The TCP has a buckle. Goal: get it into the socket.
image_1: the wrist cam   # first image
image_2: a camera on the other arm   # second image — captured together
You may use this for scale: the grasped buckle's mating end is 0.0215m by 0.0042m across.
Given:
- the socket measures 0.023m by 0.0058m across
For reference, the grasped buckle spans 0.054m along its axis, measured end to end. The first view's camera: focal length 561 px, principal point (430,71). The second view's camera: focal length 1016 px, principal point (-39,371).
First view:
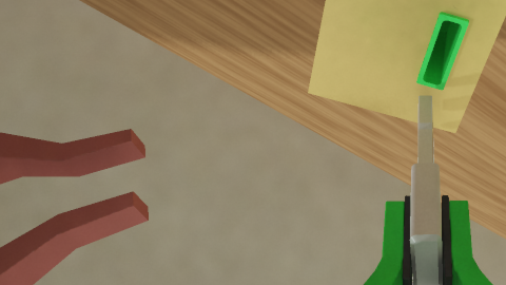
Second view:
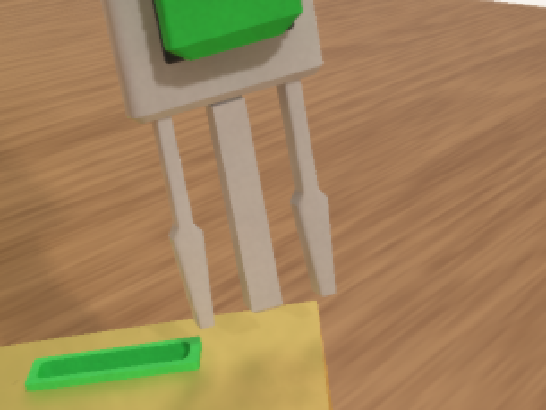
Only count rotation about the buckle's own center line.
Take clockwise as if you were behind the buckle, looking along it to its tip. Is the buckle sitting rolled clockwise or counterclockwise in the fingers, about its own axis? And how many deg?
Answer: counterclockwise, 1°
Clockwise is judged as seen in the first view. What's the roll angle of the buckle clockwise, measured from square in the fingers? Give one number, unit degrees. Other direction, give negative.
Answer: -1
